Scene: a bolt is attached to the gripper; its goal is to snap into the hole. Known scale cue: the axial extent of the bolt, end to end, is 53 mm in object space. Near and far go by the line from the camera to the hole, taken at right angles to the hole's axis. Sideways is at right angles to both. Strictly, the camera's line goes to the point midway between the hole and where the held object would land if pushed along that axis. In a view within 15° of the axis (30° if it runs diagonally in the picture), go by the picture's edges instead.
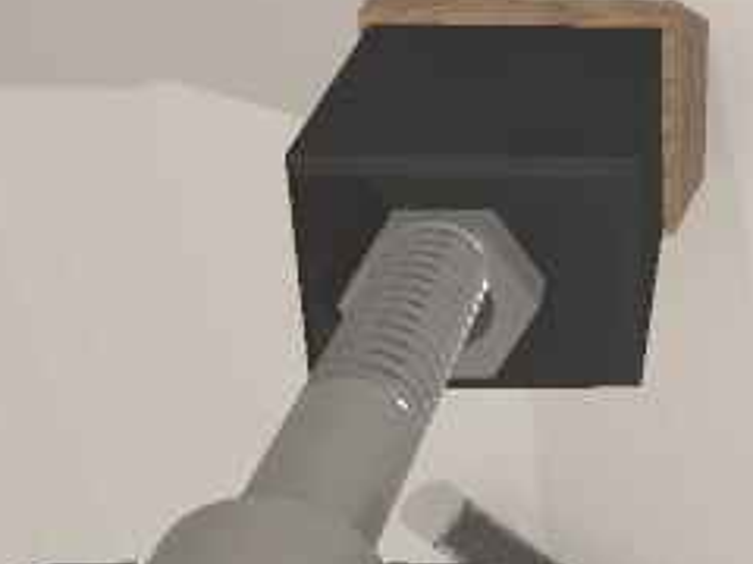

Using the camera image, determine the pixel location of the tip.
(438,265)
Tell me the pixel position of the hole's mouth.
(438,307)
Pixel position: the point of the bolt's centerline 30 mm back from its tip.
(334,471)
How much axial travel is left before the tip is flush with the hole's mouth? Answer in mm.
10.9 mm
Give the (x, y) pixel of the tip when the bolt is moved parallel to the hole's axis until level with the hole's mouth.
(460,208)
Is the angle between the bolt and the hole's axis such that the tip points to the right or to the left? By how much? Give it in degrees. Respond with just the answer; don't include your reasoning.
right, 4°
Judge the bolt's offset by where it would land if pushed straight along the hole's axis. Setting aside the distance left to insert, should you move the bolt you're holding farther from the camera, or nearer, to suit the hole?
Farther
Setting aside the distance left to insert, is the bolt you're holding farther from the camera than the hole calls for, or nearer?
Nearer
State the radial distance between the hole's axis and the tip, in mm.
13.8 mm
